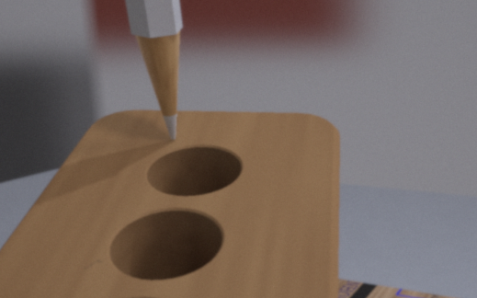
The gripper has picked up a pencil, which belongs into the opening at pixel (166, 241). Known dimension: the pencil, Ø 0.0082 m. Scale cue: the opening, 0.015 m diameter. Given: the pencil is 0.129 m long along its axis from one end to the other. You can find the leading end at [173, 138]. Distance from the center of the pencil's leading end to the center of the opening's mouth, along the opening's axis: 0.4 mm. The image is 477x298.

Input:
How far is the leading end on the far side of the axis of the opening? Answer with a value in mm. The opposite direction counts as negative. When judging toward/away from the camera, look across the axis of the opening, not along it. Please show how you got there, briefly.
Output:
Leading end at [173, 138], opening at [166, 241]
Gap along the axis ≈ 0.4 mm
Pushed straight in, it lands at [173, 140]
Its miss has a component of 97.0 px away from the camera
Scale that way ≈ 3.48 px/mm
Offset = 97.0 / 3.48 = 27.9 mm
So: 27.9
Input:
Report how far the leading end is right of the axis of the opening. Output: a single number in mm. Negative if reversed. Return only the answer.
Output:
3.5
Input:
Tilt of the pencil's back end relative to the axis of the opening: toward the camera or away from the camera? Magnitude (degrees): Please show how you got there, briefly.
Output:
Leading end at [173, 138]
20 mm back along its center line: [155, 20]
If it were straight, that would be at [155, 23]
The difference has a component of 2.9 px away from the camera
At about 2.1 px/mm, that's 2.9 / 2.1 = 1.4 mm
Its back end leans asin(1.4 / 20) = 4° that way, so its leading end points toward the camera
So: 4° away
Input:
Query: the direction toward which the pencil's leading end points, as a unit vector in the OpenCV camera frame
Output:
[0.02, 0.85, 0.53]
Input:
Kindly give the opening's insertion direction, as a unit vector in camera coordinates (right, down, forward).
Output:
[0.00, 0.81, 0.58]
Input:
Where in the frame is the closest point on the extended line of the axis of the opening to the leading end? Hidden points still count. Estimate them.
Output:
[166, 238]
